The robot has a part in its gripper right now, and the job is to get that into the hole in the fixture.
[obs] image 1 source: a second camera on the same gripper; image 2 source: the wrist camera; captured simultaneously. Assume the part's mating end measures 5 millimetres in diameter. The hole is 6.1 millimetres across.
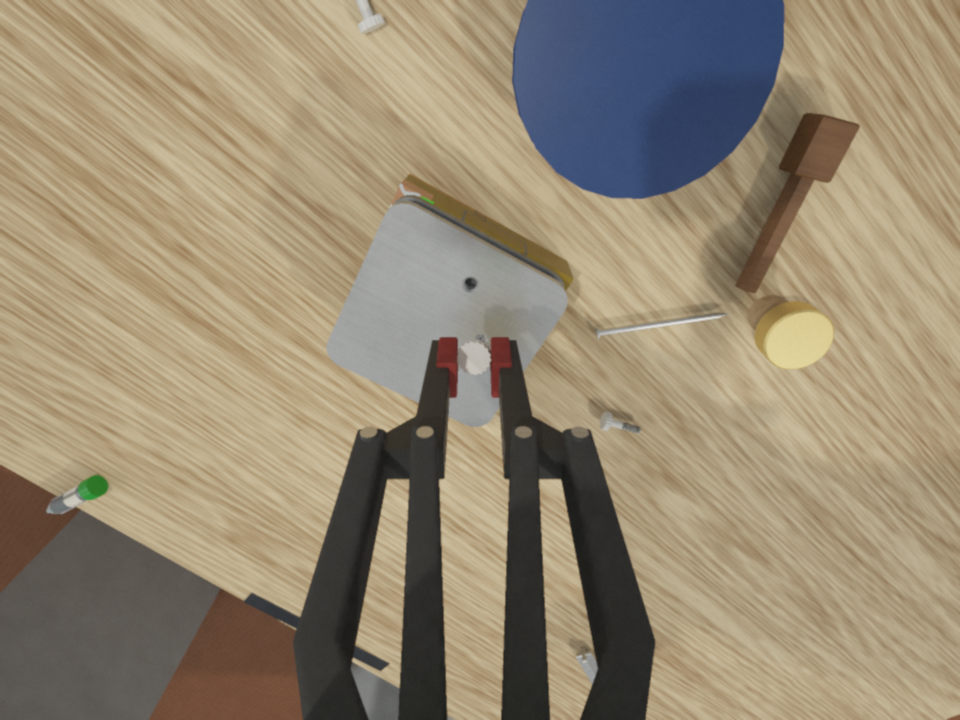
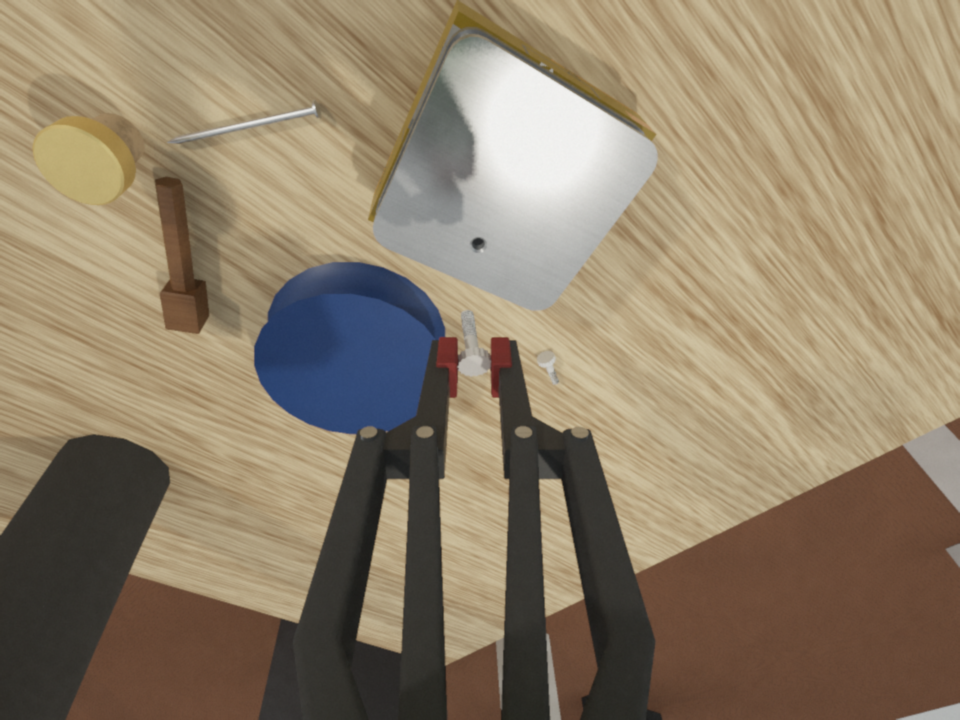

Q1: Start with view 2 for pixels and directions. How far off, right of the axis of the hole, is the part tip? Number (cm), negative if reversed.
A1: -0.70

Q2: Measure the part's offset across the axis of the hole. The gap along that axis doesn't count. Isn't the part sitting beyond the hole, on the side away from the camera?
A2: No

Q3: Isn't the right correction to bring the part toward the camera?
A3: No

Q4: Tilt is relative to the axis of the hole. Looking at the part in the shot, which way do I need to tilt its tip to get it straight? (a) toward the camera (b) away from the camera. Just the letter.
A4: b

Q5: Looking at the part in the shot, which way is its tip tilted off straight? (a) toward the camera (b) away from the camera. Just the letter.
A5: a
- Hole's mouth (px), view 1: [470, 284]
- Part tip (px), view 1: [481, 339]
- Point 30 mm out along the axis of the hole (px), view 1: [466, 308]
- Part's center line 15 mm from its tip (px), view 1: [476, 350]
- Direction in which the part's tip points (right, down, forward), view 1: [0.12, -0.30, 0.95]
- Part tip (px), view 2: [467, 314]
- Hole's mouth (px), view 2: [478, 245]
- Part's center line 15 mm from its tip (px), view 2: [471, 344]
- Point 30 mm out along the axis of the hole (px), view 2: [481, 280]
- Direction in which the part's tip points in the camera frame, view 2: [-0.12, -0.78, 0.62]
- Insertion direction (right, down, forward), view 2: [-0.04, -0.65, 0.76]
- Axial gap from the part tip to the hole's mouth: 5.68 cm
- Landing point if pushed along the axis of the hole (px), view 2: [462, 241]
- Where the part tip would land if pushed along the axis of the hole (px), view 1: [484, 288]
